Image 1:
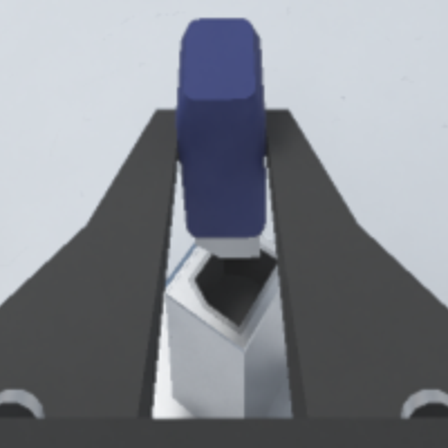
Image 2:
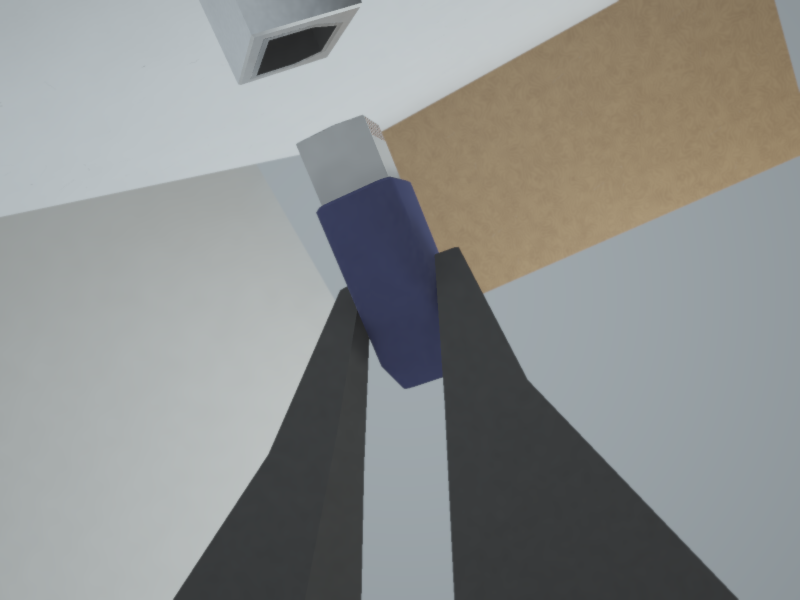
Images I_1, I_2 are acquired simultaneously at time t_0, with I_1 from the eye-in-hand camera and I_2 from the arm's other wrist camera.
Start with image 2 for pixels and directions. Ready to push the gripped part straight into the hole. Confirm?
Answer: Not yet. Swing the gripped part's back end 7° away from the viewer, pivoting on its tip. Twist it 34° clockwise, as seen from its back end. Shift the gripped part 1 mm to the left and 1 mm toward the viewer. Then slide it straight in.
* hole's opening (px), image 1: (234, 275)
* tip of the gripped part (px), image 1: (227, 217)
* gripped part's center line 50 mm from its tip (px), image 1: (219, 61)
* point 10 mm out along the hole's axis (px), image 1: (233, 244)
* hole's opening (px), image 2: (296, 48)
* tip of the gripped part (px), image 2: (340, 133)
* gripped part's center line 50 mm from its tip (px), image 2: (434, 359)
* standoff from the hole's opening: 17 mm
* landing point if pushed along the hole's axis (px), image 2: (303, 46)
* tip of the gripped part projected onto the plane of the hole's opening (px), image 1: (228, 271)
